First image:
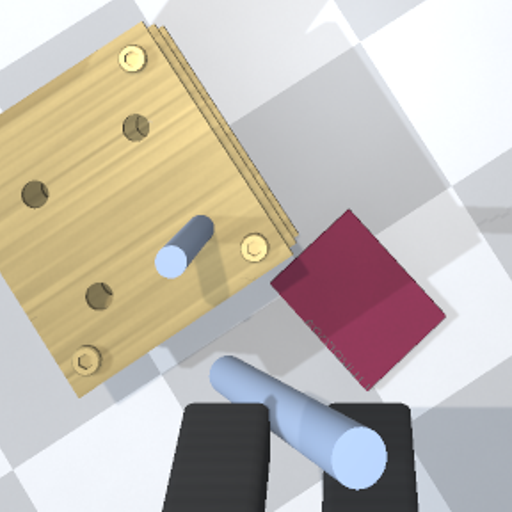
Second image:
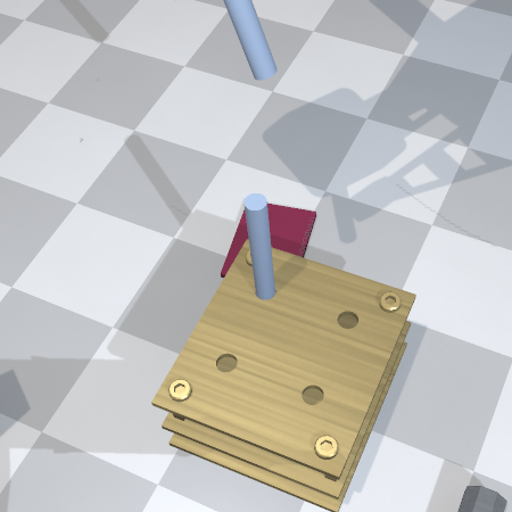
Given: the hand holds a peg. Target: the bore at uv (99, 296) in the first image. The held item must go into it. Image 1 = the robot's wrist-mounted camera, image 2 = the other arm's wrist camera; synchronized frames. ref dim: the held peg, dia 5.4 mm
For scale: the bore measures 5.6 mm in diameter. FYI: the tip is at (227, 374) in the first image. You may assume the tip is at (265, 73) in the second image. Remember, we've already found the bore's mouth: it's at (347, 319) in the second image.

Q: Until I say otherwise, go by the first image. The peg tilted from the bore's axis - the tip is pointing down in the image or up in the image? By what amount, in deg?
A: down, 8°

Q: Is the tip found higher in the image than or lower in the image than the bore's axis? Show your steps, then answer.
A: Tip at (227, 374), bore at (99, 296)
Gap along the axis ≈ 59.4 mm
Pushed straight in, it lands at (260, 289)
Its miss has a component of 6.7 px up in the image
Scale that way ≈ 5.11 px/mm
Offset = 6.7 / 5.11 = 1.3 mm
Answer: higher

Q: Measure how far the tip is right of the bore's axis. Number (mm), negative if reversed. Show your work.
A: Tip at (227, 374), bore at (99, 296)
Gap along the axis ≈ 59.4 mm
Pushed straight in, it lands at (260, 289)
Its miss has a component of 161.2 px right
Scale that way ≈ 5.01 px/mm
Offset = 161.2 / 5.01 = 32.2 mm
Answer: 32.2

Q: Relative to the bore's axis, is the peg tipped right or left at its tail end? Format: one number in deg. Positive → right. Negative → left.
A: 17
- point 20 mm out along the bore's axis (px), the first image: (74, 320)
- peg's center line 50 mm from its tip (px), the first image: (323, 435)
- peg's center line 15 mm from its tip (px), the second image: (240, 8)
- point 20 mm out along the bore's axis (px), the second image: (350, 275)
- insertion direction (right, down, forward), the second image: [0.04, 0.53, 0.85]
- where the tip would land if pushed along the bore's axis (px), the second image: (278, 243)
